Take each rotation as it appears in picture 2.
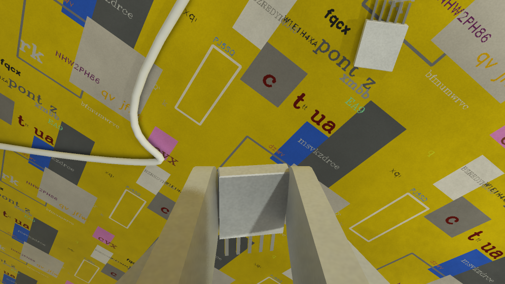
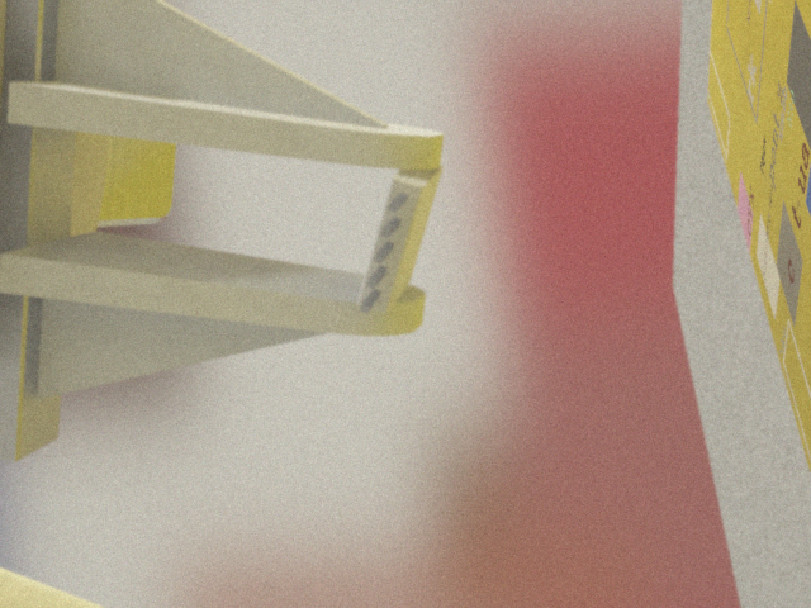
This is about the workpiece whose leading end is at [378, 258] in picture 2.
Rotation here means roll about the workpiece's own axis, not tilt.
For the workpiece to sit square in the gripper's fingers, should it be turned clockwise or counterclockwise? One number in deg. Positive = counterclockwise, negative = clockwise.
10.0
